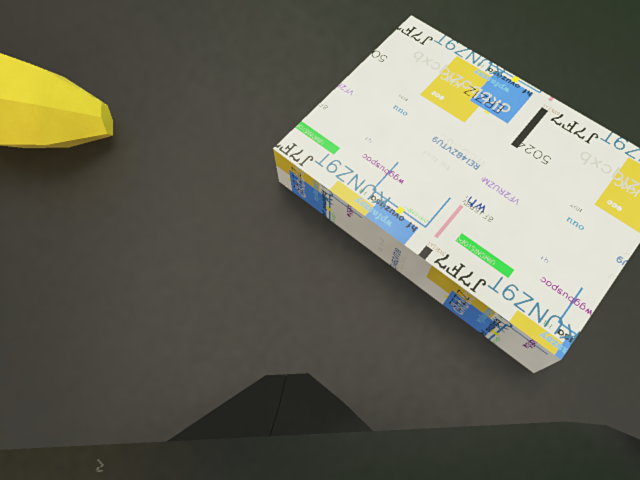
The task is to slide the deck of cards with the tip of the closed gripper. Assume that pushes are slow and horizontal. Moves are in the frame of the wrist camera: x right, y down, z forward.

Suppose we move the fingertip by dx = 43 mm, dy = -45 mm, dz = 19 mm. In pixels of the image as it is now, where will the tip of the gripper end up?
(442, 214)

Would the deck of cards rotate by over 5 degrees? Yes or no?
No
